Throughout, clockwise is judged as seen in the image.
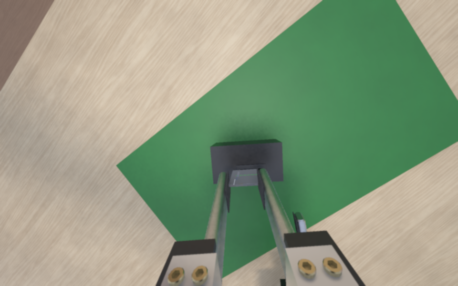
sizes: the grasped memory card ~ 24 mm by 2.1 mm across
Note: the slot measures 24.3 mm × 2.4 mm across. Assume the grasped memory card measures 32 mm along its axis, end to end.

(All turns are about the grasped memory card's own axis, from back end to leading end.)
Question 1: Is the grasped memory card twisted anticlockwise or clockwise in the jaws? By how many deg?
0 deg
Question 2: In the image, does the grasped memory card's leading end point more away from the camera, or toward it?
Away
